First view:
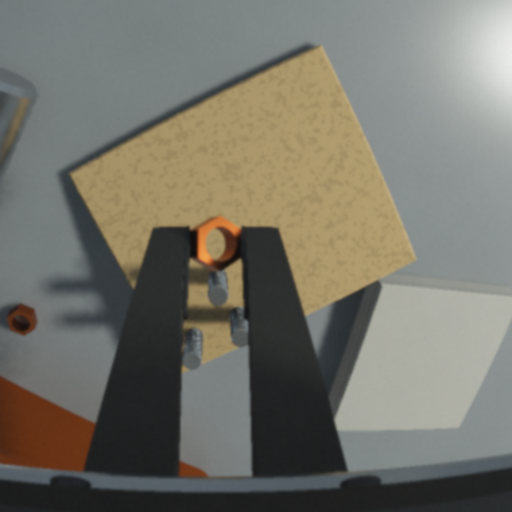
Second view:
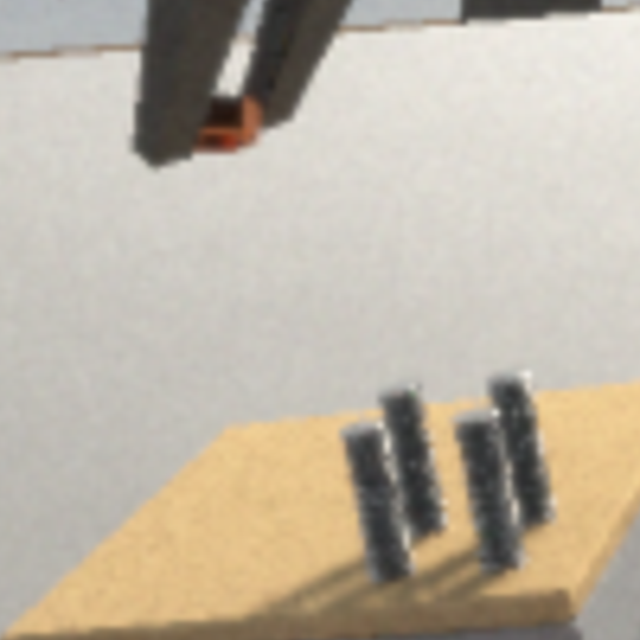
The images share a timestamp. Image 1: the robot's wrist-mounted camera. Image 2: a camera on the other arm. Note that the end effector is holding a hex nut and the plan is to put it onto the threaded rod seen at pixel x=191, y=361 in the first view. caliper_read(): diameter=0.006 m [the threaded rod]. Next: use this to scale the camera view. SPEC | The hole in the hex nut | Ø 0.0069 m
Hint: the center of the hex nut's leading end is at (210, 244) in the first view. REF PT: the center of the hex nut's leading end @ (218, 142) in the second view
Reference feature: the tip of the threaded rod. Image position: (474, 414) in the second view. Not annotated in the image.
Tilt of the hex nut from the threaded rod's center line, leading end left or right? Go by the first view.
left

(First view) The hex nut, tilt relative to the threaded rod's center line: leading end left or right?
left

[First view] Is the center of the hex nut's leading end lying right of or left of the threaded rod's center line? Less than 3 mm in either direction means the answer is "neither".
neither

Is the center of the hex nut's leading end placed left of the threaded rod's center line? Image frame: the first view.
no
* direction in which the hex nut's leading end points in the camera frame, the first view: [-0.42, -0.01, 0.91]
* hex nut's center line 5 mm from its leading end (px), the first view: (220, 243)

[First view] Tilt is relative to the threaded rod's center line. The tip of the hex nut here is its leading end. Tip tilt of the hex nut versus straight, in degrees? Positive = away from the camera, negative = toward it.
+16°

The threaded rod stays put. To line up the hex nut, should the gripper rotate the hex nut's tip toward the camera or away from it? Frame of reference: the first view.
Rotate the tip 16° toward the camera.
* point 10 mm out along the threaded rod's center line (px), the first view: (190, 376)
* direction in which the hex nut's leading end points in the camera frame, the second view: [0.03, 0.95, -0.30]
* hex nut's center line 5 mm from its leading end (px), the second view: (218, 106)
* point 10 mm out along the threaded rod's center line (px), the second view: (458, 334)
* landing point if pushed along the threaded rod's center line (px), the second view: (269, 384)

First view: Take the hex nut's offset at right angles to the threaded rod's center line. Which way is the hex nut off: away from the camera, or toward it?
toward

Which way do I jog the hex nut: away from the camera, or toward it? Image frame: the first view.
away
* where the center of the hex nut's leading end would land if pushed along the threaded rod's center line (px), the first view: (211, 216)

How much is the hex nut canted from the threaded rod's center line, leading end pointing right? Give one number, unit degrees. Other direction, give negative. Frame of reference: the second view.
-10

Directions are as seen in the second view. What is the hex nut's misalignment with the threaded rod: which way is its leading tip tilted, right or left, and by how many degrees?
Left, 10 degrees
